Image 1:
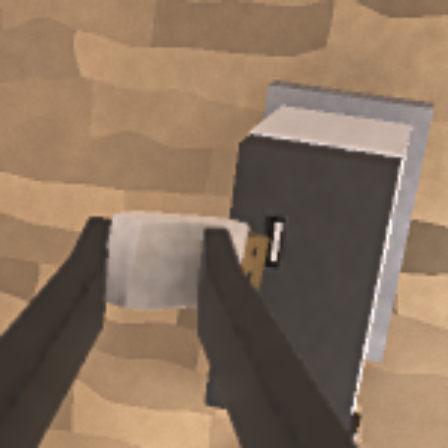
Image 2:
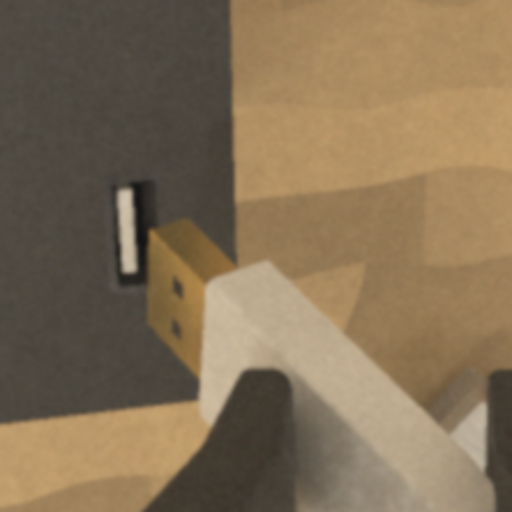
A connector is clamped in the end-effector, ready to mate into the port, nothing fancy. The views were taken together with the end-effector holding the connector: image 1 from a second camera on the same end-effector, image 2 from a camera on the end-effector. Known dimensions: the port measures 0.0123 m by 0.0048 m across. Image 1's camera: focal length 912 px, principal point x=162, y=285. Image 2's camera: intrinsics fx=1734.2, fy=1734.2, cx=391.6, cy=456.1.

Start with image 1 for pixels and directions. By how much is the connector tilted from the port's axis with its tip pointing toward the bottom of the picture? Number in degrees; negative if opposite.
13.9

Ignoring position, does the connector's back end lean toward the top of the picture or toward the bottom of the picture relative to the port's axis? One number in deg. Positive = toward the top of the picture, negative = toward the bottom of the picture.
13.9

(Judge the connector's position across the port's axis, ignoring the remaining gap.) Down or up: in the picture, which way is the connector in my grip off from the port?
down

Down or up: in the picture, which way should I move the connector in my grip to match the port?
up

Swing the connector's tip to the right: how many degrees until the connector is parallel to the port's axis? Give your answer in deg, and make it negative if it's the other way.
-20.2

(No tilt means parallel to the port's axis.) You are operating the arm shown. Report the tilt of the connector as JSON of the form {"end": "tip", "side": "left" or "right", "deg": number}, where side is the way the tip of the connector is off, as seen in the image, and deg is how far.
{"end": "tip", "side": "right", "deg": 20.2}
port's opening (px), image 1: x=271, y=242
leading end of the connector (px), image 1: x=256, y=261
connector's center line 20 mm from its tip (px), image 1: x=207, y=261
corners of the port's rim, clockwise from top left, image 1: x=265, y=215, x=285, y=218, x=277, y=268, x=258, y=264
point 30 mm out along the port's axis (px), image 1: x=246, y=280
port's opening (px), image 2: x=136, y=234
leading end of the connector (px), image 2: x=166, y=270
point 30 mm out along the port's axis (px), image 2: x=186, y=370
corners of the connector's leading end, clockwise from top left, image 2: x=148, y=228, x=187, y=216, x=183, y=310, x=145, y=323
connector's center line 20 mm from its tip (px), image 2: x=277, y=385
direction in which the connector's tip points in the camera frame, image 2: [-0.60, -0.60, 0.53]
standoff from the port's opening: 12.2 mm
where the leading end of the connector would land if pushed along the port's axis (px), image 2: x=147, y=220
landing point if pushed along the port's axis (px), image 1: x=265, y=247

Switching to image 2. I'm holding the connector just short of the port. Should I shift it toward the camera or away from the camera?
I should shift it away from the camera.

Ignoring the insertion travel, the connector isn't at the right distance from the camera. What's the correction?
Move it farther from the camera.
